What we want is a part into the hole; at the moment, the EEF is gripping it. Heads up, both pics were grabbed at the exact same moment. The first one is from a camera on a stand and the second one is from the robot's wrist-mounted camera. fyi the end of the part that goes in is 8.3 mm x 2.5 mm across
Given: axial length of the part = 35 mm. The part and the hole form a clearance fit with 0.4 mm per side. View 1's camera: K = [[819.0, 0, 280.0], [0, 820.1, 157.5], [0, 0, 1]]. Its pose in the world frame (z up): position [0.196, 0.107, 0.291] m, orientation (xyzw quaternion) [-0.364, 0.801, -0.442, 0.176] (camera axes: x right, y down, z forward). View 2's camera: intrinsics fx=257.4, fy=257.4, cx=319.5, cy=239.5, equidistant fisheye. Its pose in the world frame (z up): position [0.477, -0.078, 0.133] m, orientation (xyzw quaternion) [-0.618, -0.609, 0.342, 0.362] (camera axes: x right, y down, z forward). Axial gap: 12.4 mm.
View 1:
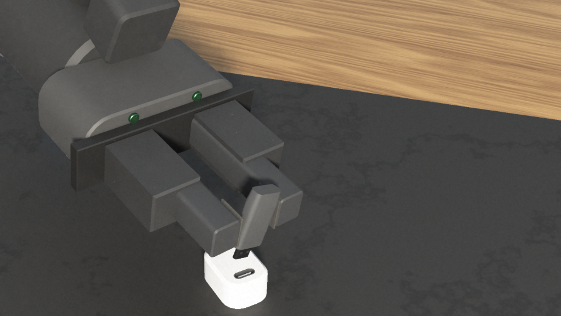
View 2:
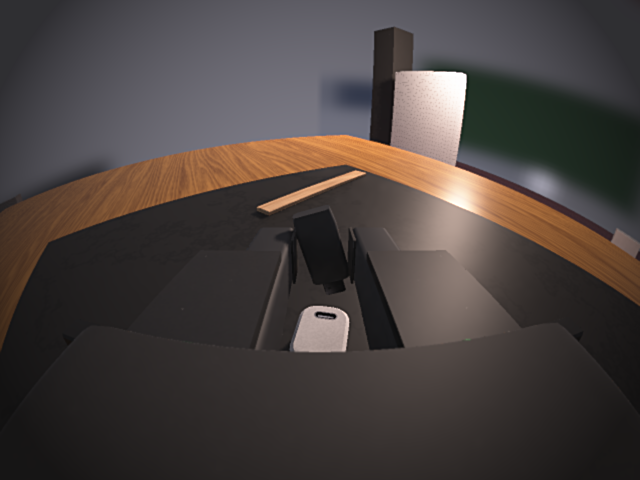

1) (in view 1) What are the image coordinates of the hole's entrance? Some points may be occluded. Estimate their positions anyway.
(244, 273)

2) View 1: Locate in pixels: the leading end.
(240, 256)

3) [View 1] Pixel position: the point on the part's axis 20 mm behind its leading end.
(255, 218)

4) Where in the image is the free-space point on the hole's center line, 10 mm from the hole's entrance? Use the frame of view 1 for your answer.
(244, 256)

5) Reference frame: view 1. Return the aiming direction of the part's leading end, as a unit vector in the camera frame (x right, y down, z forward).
[-0.33, 0.84, 0.42]

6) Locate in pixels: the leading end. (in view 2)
(336, 291)

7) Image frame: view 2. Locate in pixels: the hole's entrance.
(325, 315)

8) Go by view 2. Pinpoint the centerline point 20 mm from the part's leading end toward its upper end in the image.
(322, 248)

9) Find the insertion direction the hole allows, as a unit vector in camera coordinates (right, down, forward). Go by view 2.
[-0.02, 0.86, 0.50]

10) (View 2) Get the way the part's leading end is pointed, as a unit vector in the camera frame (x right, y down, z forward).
[0.28, 0.88, 0.39]

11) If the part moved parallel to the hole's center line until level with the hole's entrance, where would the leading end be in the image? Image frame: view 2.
(334, 313)

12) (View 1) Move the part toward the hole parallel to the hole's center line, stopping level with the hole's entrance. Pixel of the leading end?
(239, 279)

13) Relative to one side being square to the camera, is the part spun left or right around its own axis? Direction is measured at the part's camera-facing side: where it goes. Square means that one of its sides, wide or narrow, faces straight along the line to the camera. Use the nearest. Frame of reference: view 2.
Left

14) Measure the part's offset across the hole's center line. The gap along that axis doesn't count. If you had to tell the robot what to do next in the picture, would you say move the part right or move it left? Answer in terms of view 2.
I'd say move it left.

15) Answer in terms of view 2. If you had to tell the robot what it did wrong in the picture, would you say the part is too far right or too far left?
I'd say it's too far right.

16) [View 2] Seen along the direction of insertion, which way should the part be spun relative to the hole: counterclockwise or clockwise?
It should be spun clockwise.

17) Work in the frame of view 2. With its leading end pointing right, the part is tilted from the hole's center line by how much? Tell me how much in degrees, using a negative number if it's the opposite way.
18

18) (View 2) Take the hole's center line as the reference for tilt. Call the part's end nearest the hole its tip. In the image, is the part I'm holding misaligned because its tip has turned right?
Yes

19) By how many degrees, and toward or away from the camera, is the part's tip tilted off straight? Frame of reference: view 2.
5 degrees, toward the camera.

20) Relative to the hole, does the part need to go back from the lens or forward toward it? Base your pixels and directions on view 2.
Forward toward the lens, 1.8 mm.

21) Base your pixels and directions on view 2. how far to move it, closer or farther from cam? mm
closer, 1.8 mm
